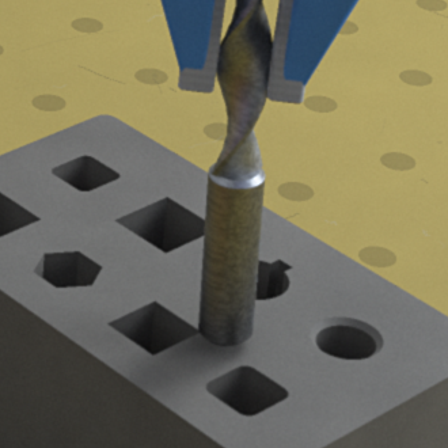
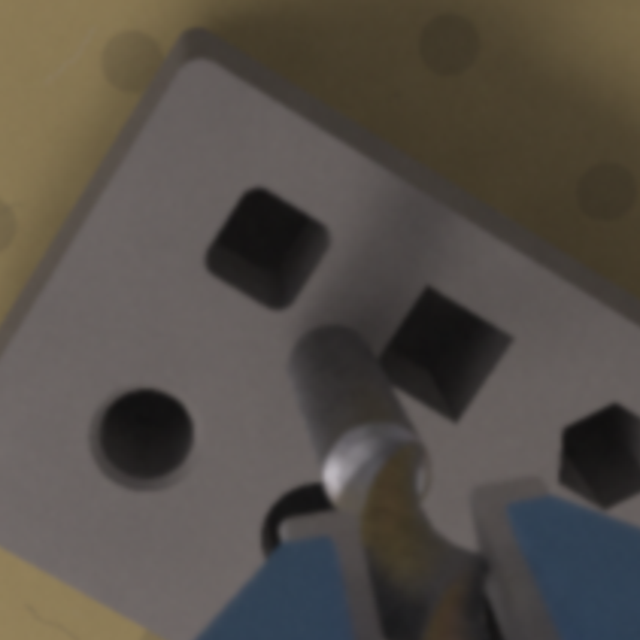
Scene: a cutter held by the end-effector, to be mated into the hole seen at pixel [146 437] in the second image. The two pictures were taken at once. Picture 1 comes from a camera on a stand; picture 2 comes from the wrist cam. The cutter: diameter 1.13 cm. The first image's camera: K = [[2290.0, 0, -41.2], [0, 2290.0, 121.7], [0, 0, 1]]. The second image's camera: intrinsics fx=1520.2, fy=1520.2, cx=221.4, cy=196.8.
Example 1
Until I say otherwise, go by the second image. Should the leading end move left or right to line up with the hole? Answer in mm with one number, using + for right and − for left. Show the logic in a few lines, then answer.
Leading end at (329, 364), hole at (146, 437)
Gap along the axis ≈ 2.1 mm
Pushed straight in, it lands at (328, 359)
Its miss has a component of 189.2 px right
Scale that way ≈ 7.63 px/mm
Offset = 189.2 / 7.63 = 24.8 mm
Answer: -24.8

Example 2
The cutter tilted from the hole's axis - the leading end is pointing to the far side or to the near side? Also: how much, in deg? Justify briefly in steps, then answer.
Leading end at (329, 364)
50 mm back along its center line: (397, 515)
If it were straight, that would be at (379, 522)
The difference has a component of 4.4 px to the near side
At about 9.65 px/mm, that's 4.4 / 9.65 = 0.5 mm
Its rear end leans asin(0.5 / 50) = 1° that way, so its leading end points to the far side
Answer: Far side, 1 deg

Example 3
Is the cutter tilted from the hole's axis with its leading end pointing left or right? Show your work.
Leading end at (329, 364)
50 mm back along its center line: (397, 515)
If it were straight, that would be at (379, 522)
The difference has a component of 18.4 px right
At about 10.31 px/mm, that's 18.4 / 10.31 = 1.8 mm
Its rear end leans asin(1.8 / 50) = 2° that way, so its leading end points left
Answer: Left

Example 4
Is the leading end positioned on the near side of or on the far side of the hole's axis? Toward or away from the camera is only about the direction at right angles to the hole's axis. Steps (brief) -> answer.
The second image: leading end at (329, 364), hole at (146, 437)
The first image: leading end at (225, 333), hole at (346, 338)
Let g be the gap along the axis, d the offset away from the second image's camera, and s the offset to the right in the second image
s ≈ 24.8 mm
In the second image it looks -10.5 mm out along the axis: 0.35 g + 0.92 d - 0.16 s = -10.5
In the first image it looks -3.0 mm out along the axis: 0.82 g + 0.57 d - 0.01 s = -3.0
Solving: g = 2.1 mm, d = -7.9 mm
Answer: Near side
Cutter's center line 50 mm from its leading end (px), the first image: (240, 125)
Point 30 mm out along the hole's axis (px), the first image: (364, 217)
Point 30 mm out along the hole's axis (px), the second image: (140, 531)
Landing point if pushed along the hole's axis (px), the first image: (224, 341)

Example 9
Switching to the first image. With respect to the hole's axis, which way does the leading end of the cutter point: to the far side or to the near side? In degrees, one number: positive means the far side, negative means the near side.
0
